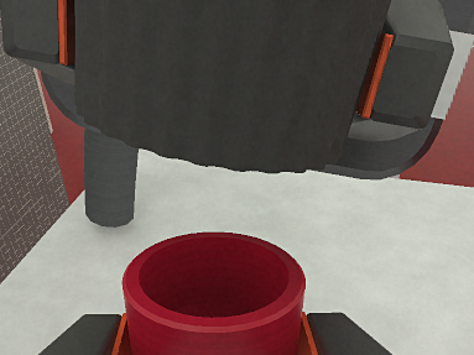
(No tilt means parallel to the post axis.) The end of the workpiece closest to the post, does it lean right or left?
It leans left.
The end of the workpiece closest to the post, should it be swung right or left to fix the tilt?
It should be swung right.
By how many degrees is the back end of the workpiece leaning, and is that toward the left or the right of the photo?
10°, toward the right.
